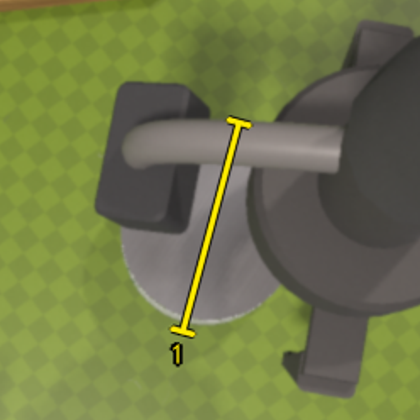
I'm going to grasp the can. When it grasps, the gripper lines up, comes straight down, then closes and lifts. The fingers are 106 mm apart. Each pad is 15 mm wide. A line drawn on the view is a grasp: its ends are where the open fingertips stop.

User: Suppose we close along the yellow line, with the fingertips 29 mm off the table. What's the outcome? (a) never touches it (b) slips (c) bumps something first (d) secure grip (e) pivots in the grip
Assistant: d
